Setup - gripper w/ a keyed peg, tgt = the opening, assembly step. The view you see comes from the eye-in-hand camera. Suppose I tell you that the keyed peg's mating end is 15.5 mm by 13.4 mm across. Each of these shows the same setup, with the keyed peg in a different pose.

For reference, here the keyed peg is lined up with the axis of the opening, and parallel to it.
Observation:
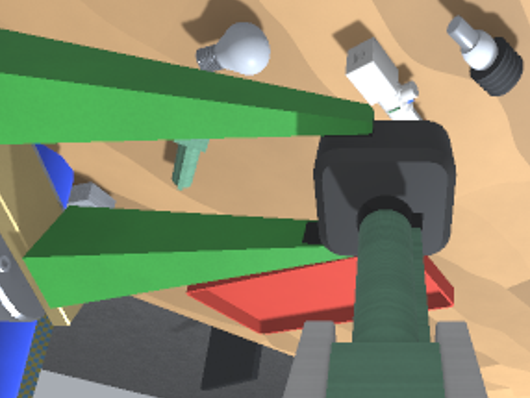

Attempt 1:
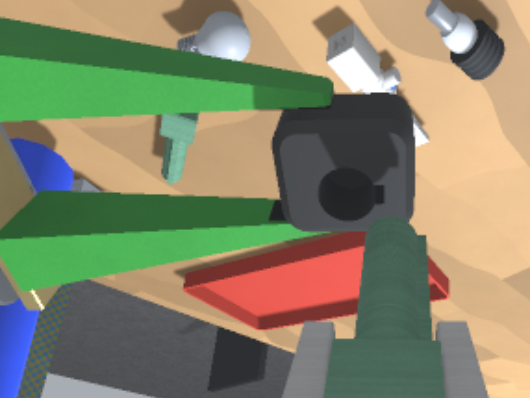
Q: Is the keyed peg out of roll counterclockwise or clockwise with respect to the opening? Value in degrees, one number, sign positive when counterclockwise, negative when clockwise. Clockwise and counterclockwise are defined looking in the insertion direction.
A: -1.2
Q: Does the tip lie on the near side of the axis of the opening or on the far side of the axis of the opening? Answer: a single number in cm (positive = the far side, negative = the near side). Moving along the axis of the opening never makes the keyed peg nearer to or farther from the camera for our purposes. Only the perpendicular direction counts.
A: 0.66
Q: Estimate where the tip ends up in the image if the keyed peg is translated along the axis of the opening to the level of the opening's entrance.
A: (391, 220)
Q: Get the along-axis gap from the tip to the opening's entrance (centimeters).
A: 0.99 cm

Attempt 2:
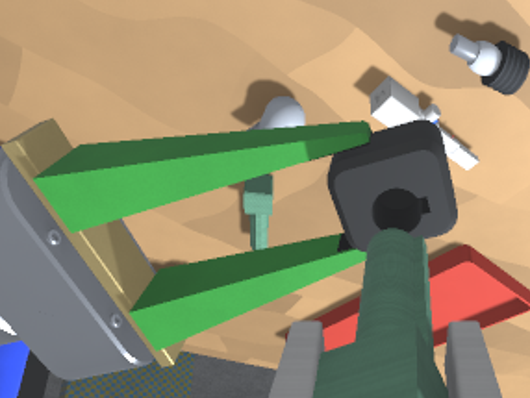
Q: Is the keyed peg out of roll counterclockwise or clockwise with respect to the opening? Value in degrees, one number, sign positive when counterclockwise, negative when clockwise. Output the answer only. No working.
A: 7.2
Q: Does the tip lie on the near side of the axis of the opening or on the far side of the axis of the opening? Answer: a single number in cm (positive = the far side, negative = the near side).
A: -0.15
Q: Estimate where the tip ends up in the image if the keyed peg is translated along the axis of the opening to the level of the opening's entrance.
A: (393, 207)
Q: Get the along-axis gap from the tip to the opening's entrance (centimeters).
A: 2.69 cm

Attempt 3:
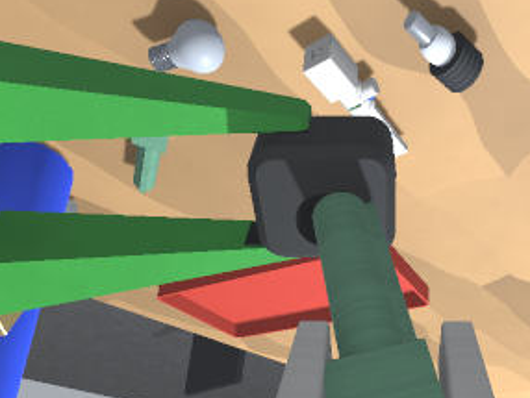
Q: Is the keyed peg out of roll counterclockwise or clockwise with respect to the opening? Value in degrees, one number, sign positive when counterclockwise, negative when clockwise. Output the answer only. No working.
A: 8.3
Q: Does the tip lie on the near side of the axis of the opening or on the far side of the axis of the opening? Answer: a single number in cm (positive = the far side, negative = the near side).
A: -0.35
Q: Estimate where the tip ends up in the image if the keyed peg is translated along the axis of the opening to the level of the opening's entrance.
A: (340, 210)
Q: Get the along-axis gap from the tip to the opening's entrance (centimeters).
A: 0.24 cm

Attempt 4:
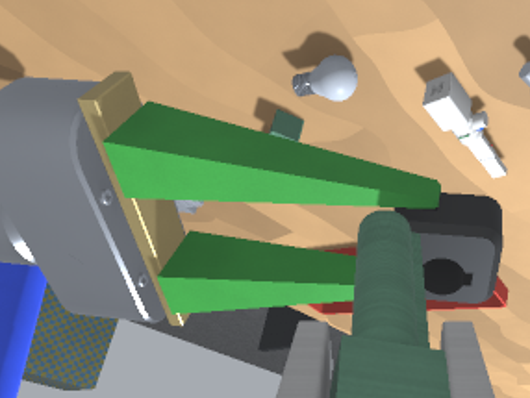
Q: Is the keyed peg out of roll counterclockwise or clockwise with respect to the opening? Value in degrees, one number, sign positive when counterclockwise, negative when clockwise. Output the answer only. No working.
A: -11.8
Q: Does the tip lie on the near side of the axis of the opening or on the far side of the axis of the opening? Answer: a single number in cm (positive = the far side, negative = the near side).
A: -2.99
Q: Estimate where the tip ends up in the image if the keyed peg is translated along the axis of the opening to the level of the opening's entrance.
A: (395, 186)
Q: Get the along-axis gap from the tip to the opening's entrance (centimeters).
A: 2.29 cm

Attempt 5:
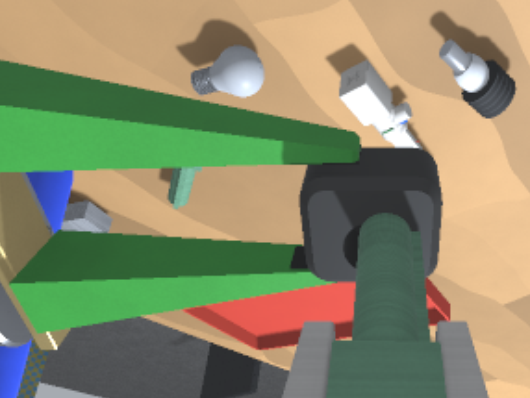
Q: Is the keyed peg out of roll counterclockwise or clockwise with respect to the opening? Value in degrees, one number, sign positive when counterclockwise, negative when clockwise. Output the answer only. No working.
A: -1.3
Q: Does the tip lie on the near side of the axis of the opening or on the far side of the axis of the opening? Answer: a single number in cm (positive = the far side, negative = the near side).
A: -0.40
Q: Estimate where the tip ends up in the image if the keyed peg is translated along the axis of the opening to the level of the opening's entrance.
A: (385, 235)
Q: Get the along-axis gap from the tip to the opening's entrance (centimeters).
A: 0.05 cm

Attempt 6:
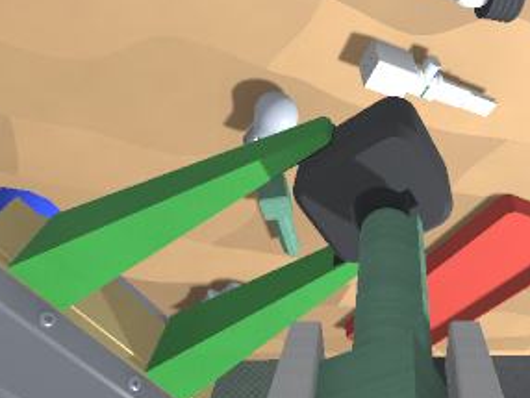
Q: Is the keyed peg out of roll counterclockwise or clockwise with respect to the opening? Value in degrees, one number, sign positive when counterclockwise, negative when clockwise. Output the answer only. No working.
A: -5.5
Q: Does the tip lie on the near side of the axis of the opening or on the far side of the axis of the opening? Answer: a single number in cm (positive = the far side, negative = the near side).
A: 0.18
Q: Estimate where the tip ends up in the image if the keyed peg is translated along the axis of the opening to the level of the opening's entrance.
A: (387, 220)
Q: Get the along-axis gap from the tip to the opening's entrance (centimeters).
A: 0.56 cm

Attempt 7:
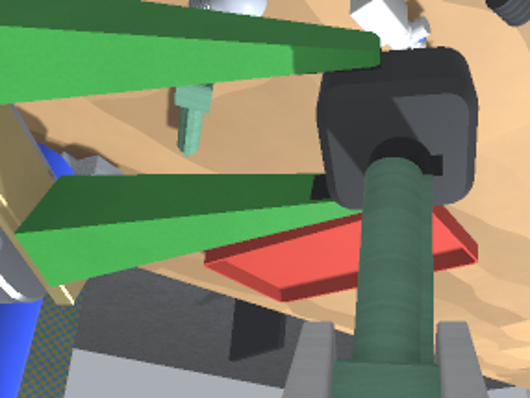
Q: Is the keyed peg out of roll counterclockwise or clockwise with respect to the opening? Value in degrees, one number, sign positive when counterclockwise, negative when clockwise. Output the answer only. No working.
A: -5.7
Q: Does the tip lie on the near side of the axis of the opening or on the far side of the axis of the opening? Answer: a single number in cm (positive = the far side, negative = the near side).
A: 0.09
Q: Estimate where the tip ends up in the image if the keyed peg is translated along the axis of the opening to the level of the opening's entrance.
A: (393, 172)
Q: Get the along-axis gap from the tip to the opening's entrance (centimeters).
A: 0.29 cm
